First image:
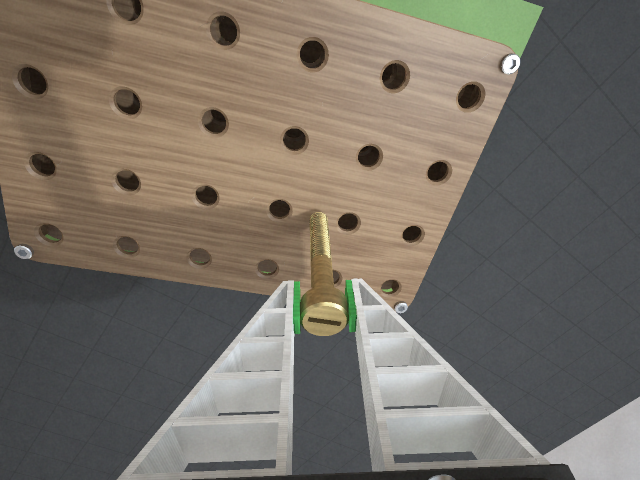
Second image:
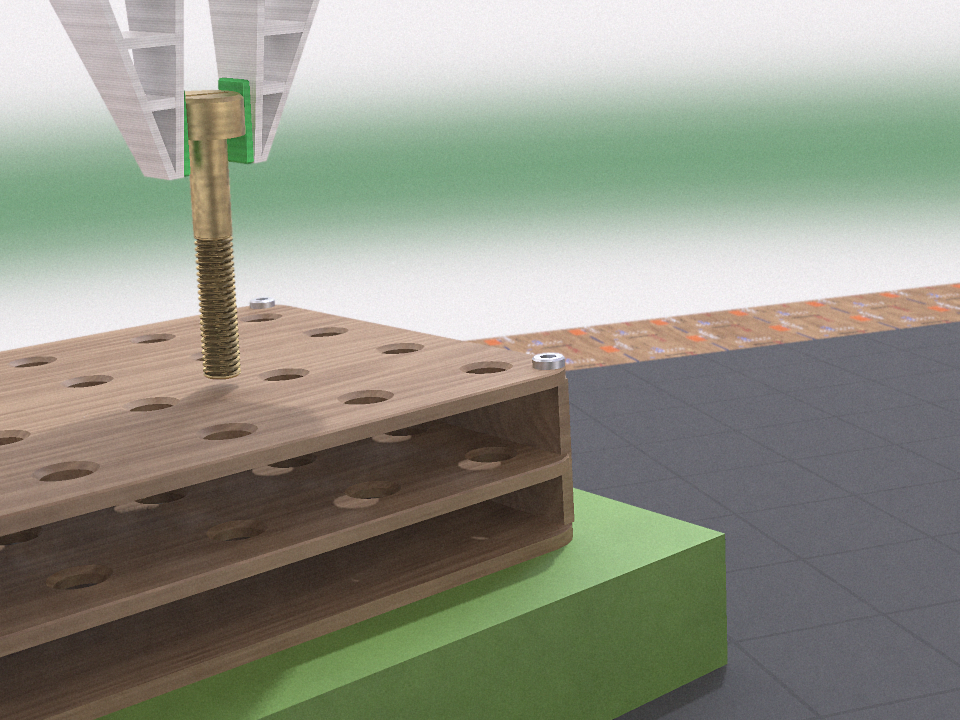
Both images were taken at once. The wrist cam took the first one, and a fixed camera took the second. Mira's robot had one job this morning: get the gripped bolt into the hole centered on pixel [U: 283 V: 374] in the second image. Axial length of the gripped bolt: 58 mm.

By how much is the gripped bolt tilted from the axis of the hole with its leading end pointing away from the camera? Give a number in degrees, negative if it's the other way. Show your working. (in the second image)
If it were straight, the gripped bolt would be seen about 77° from end-on
It's seen about 72° from end-on
Its back end leans 77 - 72 = 5° towards the camera, so its leading end points away from the camera
Answer: 5
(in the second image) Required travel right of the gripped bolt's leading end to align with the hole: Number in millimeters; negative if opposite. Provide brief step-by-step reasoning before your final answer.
Leading end at (222,374), hole at (283,374)
Gap along the axis ≈ 2.8 mm
Pushed straight in, it lands at (223,386)
Its miss has a component of 60.6 px left
Scale that way ≈ 4.79 px/mm
Offset = 60.6 / 4.79 = 12.7 mm
Answer: 12.7
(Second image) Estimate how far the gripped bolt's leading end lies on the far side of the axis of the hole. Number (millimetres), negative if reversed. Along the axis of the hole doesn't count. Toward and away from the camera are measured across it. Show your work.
The second image: leading end at (222,374), hole at (283,374)
The first image: leading end at (318,219), hole at (348,223)
Let g be the gap along the axis, d the offset away from the second image's camera, and s the offset to the right in the second image
s ≈ -12.7 mm
In the second image it looks 1.3 mm out along the axis: 0.97 g + 0.22 d = 1.3
In the first image it looks -11.7 mm across the axis (right is positive): 0.86 d + 0.51 s = -11.7
Solving: g = 2.7 mm, d = -6.1 mm
Answer: -6.1
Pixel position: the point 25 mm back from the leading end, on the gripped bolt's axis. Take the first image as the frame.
(320,255)
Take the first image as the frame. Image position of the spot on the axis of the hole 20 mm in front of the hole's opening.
(355,247)
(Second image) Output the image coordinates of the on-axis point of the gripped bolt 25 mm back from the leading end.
(214,257)
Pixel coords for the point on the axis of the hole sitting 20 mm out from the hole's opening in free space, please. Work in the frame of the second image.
(274,282)
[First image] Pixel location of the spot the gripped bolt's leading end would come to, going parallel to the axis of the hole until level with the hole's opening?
(318,216)
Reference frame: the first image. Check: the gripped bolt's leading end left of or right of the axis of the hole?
Left
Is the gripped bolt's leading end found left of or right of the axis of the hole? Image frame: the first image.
Left
